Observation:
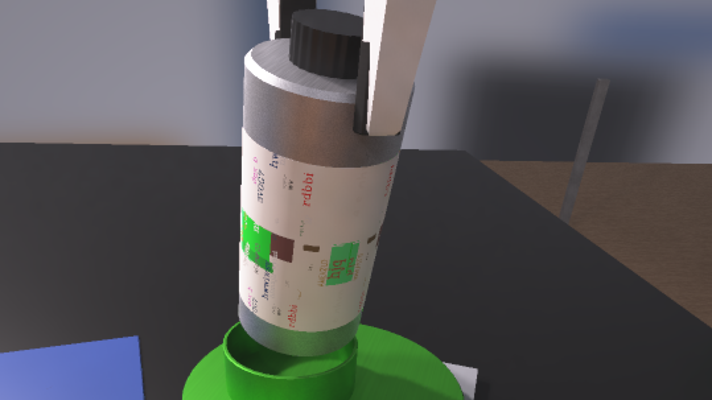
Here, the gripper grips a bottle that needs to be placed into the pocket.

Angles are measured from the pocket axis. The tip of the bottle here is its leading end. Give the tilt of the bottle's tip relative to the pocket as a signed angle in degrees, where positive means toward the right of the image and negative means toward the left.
-5°
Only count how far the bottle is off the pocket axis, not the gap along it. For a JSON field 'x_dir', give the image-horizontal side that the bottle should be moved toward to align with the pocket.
left
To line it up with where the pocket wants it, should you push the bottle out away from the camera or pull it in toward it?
Pull in
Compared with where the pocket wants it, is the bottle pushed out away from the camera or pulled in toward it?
Pushed out
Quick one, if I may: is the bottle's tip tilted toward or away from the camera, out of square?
Away
